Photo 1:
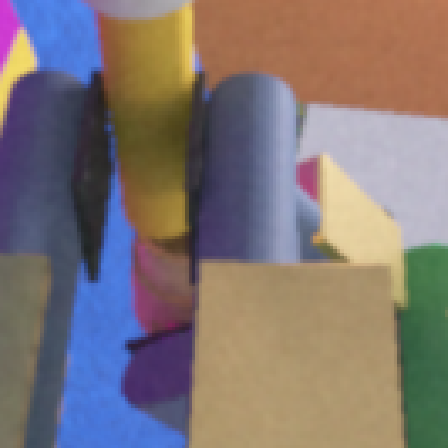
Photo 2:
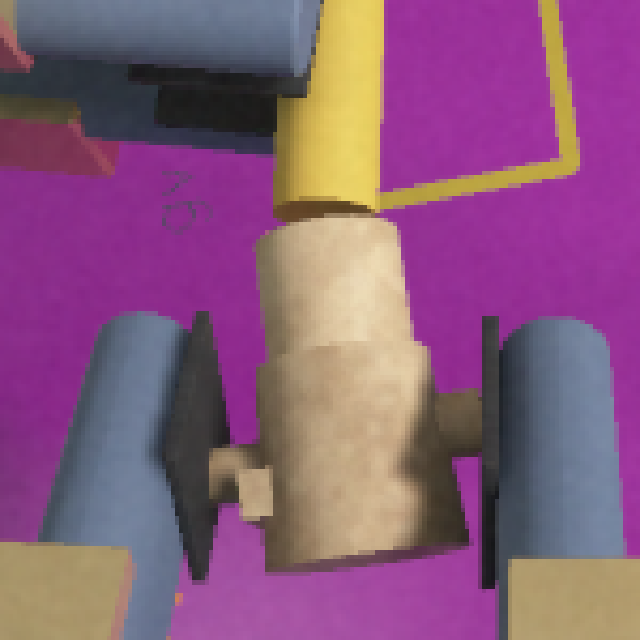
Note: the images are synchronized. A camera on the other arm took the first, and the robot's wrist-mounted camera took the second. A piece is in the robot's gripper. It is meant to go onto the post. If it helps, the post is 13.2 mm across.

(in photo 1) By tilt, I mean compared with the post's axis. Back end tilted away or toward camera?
away

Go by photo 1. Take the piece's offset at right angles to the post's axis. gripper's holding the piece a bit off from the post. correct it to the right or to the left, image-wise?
to the left

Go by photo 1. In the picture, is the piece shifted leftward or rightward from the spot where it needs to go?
It's shifted rightward.
